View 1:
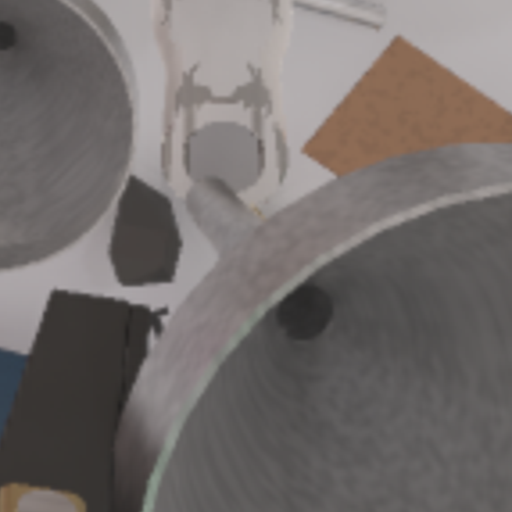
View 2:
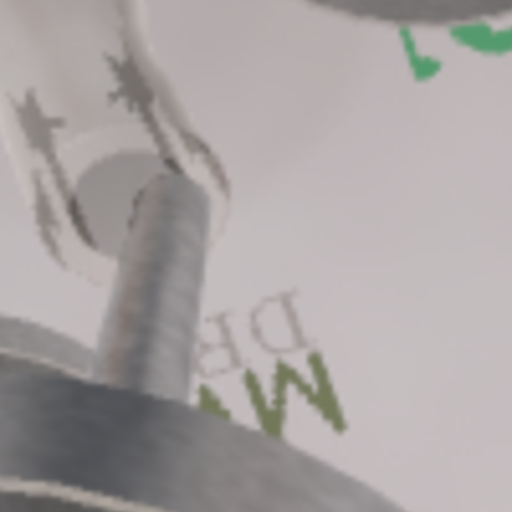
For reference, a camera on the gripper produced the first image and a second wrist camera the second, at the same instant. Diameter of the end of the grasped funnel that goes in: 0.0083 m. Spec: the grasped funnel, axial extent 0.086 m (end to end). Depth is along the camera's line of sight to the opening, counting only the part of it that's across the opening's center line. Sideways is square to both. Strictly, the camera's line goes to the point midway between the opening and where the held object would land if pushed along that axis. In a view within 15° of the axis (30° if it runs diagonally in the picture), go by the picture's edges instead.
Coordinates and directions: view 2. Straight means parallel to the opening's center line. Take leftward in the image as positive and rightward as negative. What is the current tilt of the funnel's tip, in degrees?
-18°
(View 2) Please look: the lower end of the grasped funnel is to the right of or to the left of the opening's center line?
right
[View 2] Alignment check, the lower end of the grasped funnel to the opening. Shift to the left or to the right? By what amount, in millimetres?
left, 3.3 mm
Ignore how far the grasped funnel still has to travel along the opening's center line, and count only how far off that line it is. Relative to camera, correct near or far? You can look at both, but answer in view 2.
Far
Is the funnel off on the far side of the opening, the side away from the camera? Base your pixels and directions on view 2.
No
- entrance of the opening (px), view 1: (224, 158)
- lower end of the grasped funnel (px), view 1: (208, 200)
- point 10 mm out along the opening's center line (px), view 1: (224, 190)
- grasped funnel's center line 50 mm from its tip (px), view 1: (345, 359)
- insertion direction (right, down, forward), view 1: [0.12, -0.31, 0.94]
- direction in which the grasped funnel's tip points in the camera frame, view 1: [-0.16, -0.19, 0.97]
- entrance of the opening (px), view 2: (132, 205)
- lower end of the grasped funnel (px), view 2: (173, 206)
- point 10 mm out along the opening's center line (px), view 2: (154, 251)
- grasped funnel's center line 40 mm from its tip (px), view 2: (123, 464)
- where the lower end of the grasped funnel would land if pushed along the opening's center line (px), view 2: (157, 176)
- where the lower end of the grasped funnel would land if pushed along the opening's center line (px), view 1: (208, 178)
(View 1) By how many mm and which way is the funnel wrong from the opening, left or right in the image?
2.2 mm left
